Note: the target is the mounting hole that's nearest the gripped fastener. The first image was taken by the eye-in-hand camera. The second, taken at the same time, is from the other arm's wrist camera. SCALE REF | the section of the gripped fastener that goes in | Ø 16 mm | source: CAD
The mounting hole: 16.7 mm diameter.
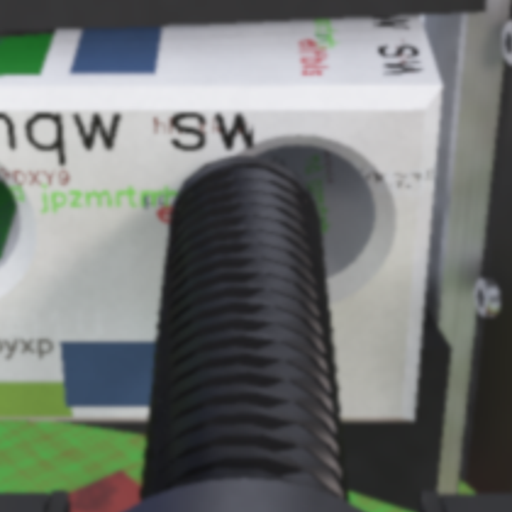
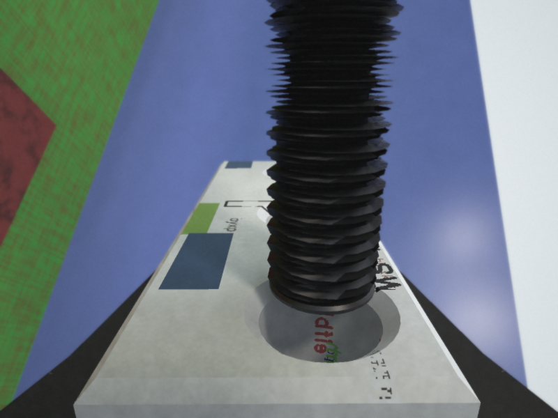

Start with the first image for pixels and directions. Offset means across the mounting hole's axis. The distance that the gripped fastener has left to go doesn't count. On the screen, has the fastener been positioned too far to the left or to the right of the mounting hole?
It has been positioned too far to the left.

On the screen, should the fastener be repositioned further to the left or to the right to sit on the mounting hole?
It should be repositioned further to the right.

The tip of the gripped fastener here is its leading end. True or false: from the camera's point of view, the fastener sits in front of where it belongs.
True

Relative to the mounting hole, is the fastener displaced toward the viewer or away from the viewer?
Toward the viewer
